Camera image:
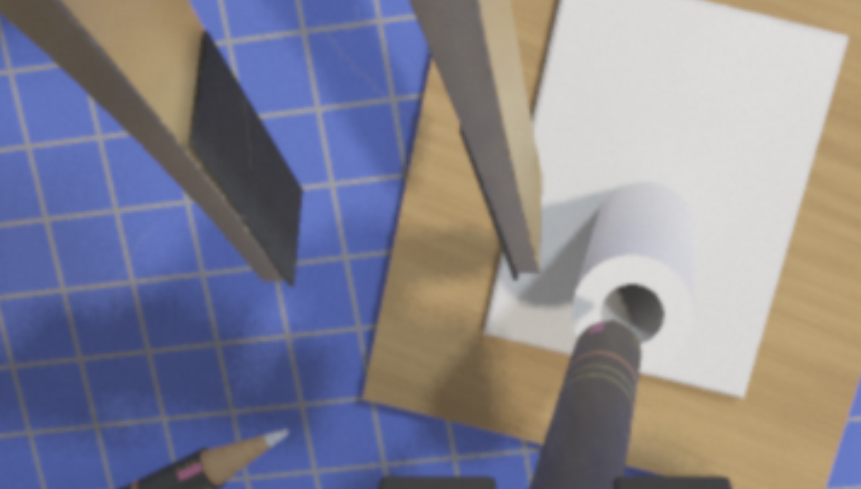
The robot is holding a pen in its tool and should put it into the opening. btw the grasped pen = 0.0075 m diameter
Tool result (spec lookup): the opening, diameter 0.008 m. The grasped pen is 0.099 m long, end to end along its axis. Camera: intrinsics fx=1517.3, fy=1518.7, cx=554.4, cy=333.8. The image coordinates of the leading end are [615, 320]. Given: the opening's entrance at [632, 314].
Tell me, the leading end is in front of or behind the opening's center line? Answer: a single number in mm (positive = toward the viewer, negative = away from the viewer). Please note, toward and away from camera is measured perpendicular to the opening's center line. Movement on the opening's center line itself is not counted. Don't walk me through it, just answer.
+2

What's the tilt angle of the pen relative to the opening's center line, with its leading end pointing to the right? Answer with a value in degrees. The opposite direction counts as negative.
+1

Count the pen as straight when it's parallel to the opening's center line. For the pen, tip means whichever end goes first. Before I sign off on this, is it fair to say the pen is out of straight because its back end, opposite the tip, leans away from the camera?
No

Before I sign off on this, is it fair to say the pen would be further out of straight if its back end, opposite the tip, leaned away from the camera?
No

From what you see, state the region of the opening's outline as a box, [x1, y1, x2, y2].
[600, 283, 664, 344]

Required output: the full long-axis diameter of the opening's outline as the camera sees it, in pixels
64 px

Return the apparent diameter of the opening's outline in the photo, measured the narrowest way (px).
61 px

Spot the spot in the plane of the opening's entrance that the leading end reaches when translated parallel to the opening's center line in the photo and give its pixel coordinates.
[619, 298]
